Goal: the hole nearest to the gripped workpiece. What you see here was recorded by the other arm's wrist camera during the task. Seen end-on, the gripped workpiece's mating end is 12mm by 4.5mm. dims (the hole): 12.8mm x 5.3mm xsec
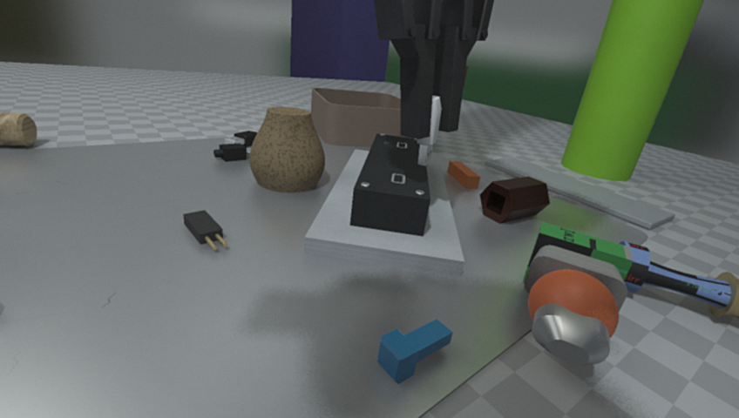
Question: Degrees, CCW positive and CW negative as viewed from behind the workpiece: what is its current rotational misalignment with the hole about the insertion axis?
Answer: -17.0°
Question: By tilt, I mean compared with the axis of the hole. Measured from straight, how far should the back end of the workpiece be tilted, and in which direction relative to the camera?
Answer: 4.7°, away from the camera
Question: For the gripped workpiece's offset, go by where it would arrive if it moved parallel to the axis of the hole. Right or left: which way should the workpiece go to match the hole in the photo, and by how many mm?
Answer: Left, 13 mm
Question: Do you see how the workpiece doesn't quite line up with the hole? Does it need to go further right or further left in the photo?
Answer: It needs to go further left.
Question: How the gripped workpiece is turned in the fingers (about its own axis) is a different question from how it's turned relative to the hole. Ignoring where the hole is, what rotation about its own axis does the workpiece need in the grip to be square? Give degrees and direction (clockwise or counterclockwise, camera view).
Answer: 24.5° clockwise
